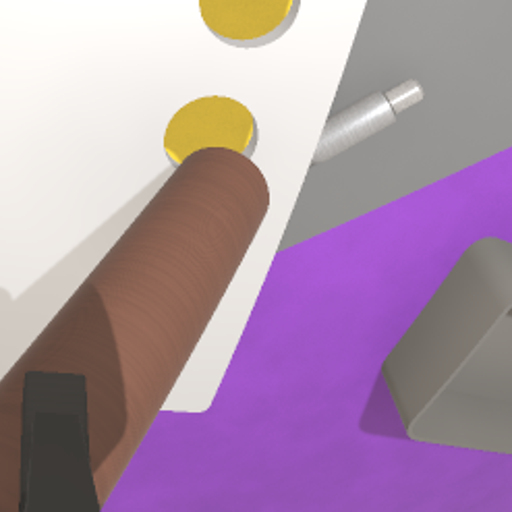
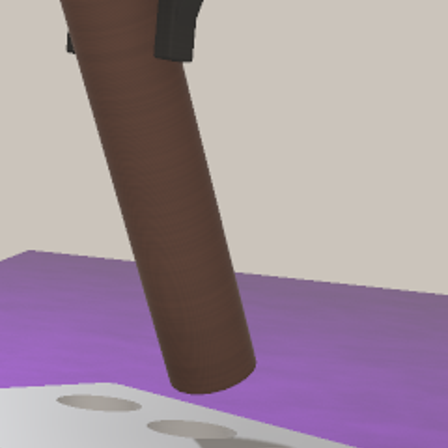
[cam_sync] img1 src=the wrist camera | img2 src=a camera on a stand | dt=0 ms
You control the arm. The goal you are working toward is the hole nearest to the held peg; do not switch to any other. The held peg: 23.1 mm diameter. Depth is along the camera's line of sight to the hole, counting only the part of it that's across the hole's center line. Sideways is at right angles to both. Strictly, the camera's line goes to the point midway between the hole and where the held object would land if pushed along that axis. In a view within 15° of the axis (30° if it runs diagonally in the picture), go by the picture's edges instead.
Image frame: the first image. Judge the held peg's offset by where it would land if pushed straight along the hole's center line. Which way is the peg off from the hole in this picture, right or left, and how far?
Left, 2.2 mm
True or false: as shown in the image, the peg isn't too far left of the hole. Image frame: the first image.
False
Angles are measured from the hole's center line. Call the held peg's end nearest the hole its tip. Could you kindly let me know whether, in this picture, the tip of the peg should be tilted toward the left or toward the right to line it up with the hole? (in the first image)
The tip should be tilted toward the left.
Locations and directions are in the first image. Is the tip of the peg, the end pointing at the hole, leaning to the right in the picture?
Yes
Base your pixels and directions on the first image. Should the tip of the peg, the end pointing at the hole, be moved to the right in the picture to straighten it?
No
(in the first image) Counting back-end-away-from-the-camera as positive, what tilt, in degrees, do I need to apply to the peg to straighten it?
15 degrees
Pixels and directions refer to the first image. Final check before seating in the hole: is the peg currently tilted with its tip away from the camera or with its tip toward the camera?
It is tilted with its tip 15° away from the camera.
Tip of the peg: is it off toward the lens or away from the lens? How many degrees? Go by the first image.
Away from the lens, 15°
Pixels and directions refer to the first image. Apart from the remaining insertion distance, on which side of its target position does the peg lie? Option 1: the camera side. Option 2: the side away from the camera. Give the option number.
2
